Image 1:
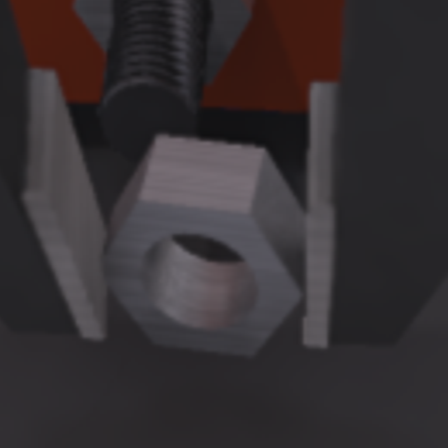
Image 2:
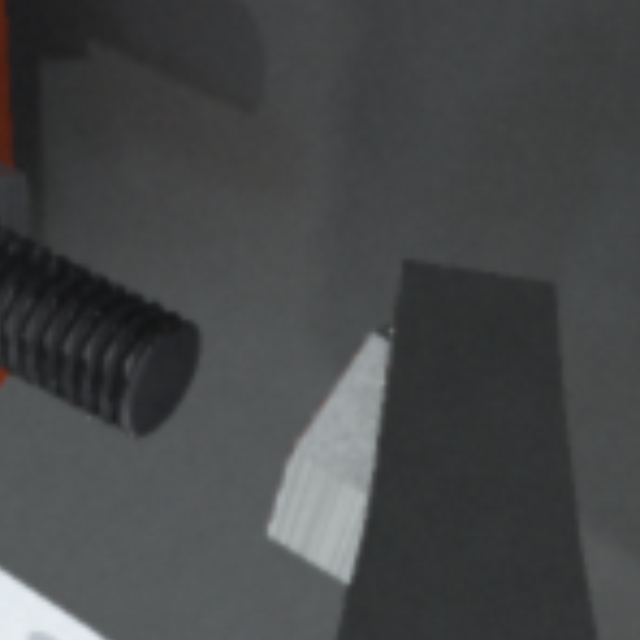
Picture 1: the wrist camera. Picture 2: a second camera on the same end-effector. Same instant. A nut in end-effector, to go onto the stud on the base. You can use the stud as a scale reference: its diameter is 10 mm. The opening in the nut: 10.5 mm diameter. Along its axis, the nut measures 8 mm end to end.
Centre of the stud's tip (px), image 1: (148, 125)
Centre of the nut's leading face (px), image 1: (215, 217)
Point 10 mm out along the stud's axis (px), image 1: (140, 195)
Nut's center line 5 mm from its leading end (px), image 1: (205, 255)
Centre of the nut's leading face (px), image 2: (339, 419)
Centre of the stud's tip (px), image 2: (166, 381)
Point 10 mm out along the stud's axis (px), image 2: (283, 441)
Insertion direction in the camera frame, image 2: [-0.88, -0.44, 0.15]
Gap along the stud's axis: 15.1 mm
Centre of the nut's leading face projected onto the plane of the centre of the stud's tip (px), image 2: (152, 324)
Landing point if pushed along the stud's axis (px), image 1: (224, 110)
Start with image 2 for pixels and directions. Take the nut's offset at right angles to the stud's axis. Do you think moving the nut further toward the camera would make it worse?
Yes
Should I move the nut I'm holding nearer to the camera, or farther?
I should move it farther.
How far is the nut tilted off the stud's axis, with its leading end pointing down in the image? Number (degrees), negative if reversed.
-4
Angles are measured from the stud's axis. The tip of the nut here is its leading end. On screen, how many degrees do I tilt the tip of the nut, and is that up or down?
4°, down
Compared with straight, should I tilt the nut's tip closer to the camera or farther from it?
Farther from the camera.
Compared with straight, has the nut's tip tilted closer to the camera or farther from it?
Closer to the camera.
